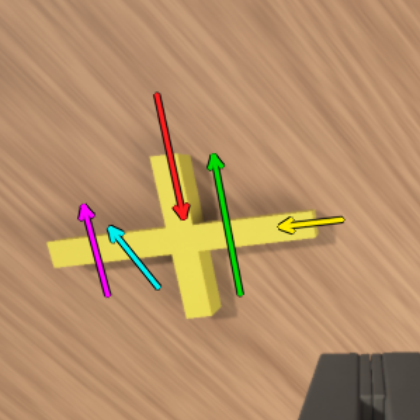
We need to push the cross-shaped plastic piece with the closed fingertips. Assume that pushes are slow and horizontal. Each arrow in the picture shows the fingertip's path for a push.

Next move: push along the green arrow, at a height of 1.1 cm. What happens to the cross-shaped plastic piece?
It slides, and turns counterclockwise by about 40° (seen from above).
